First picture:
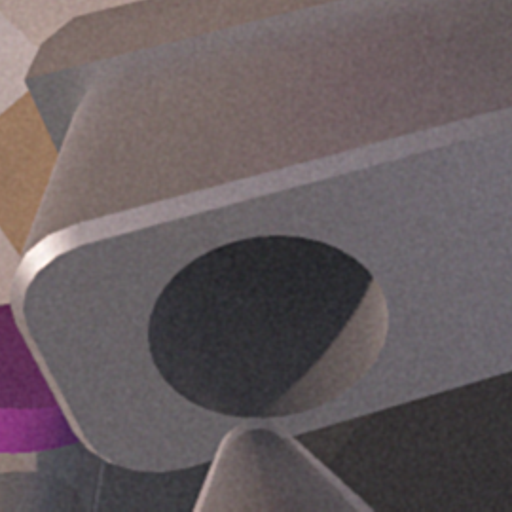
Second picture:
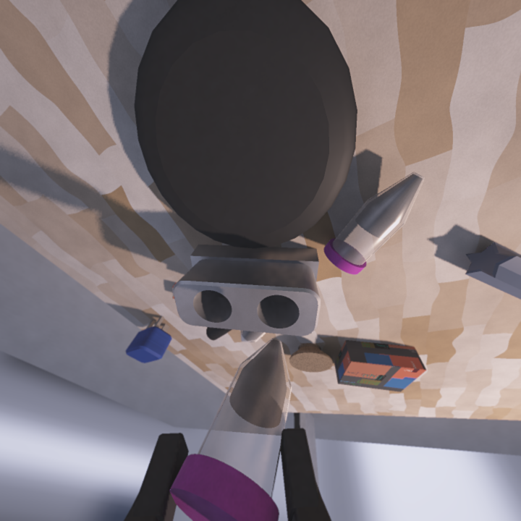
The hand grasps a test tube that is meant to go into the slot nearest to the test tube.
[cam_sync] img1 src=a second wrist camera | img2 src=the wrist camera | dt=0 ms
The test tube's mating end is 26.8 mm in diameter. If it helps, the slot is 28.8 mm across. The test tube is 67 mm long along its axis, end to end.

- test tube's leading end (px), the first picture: (252, 445)
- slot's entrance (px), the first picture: (270, 330)
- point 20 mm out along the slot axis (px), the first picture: (265, 462)
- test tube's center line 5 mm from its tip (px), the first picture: (259, 482)
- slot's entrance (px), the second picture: (277, 312)
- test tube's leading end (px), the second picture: (275, 342)
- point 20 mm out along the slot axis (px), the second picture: (276, 335)
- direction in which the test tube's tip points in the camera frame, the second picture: [0.32, -0.39, 0.86]
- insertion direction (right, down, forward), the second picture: [0.14, -0.42, 0.90]
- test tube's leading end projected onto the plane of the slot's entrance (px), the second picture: (277, 317)
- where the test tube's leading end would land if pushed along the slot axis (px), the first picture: (260, 304)
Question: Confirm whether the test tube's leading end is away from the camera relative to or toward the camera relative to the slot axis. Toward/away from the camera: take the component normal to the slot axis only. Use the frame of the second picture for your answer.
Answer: away
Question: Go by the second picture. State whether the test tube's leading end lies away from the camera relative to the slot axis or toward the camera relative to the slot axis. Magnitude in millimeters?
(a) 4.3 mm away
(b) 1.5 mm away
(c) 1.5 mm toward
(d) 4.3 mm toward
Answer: a
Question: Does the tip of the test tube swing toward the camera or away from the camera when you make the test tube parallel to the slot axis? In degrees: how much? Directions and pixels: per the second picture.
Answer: 1° toward
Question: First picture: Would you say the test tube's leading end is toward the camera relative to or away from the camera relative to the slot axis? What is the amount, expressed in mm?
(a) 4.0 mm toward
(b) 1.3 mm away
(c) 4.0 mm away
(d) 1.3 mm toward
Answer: a
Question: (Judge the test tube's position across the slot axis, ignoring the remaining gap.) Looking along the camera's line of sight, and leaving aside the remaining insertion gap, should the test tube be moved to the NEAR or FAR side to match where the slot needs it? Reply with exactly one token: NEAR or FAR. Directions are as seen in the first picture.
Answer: FAR
